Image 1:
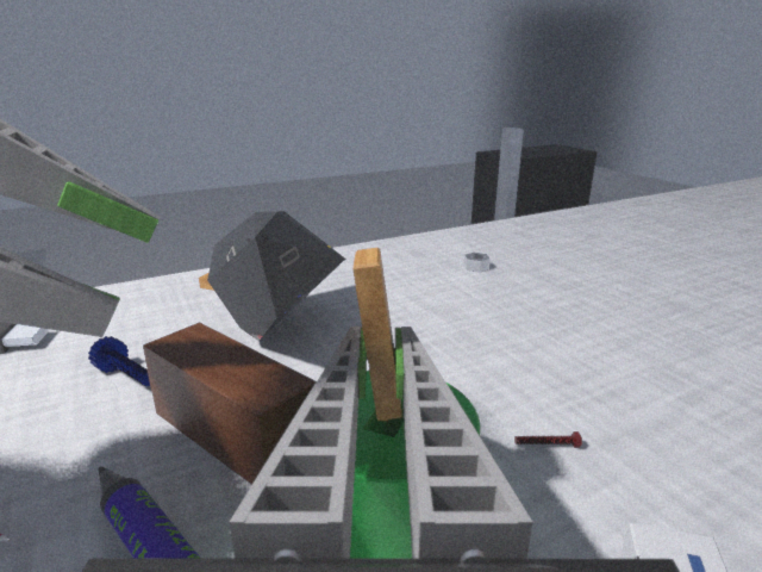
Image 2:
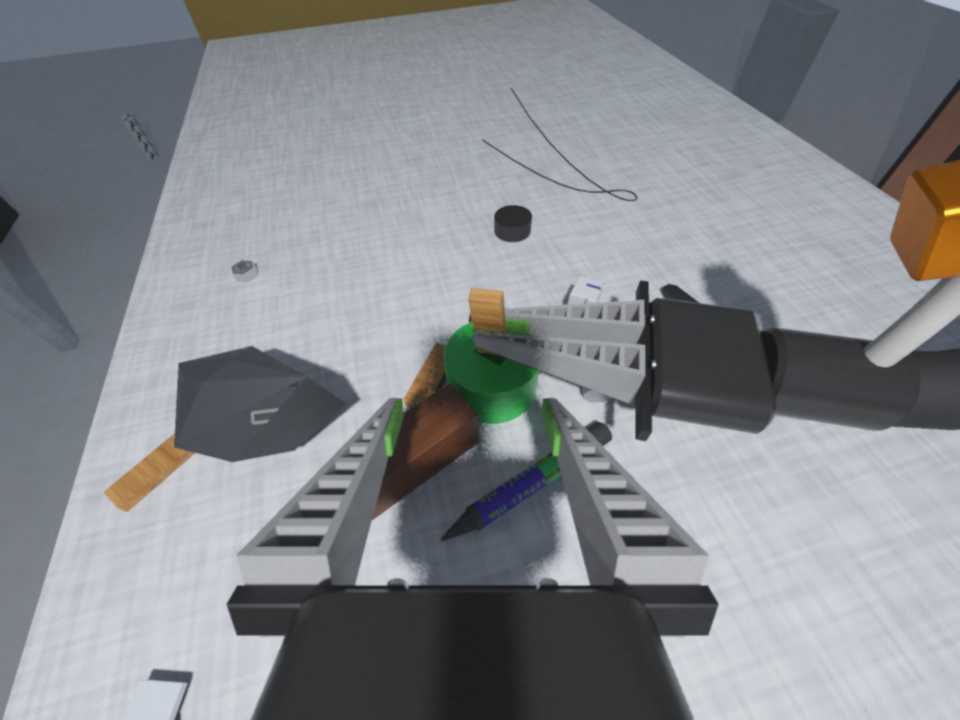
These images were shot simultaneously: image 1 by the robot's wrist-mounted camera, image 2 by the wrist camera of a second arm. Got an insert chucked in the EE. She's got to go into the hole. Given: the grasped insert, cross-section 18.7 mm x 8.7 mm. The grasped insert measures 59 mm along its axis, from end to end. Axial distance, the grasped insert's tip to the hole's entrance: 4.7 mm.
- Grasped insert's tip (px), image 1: (389, 406)
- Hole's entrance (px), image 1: (390, 414)
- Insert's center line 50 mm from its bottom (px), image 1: (370, 280)
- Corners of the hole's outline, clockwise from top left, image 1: (386, 396), (413, 402), (394, 435), (365, 428)
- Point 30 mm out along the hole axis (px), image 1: (391, 345)
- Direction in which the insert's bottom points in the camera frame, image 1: [0.14, 0.93, 0.35]
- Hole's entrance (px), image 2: (491, 352)
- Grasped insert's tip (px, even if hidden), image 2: (492, 348)
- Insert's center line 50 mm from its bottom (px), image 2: (486, 303)
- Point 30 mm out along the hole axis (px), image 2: (491, 323)
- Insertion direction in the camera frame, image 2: [0.04, 0.59, 0.80]
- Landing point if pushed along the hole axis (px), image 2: (492, 353)
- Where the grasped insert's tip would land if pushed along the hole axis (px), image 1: (389, 416)

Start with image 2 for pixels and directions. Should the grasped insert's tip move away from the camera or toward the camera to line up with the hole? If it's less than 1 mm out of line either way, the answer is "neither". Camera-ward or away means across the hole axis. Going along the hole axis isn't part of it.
neither

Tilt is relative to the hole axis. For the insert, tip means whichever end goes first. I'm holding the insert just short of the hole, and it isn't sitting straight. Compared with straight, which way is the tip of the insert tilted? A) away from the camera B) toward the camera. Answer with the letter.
A

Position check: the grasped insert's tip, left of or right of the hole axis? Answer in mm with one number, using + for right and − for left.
0.8

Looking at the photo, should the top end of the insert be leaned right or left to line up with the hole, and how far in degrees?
Right, 4.1°

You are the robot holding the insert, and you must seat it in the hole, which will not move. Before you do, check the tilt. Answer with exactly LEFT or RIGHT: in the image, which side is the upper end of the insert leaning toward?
LEFT

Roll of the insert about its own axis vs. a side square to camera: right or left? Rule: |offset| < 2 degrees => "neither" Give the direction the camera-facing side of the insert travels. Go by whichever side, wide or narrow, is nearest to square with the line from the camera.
Left

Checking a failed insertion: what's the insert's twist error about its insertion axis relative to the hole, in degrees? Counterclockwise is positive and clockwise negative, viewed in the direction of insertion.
21.6°

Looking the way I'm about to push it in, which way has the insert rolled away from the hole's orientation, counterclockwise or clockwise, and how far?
Counterclockwise, 21.6°.

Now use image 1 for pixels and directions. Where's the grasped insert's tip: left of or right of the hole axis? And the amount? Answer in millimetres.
Left, 0.3 mm

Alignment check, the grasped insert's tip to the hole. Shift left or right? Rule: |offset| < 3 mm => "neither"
neither
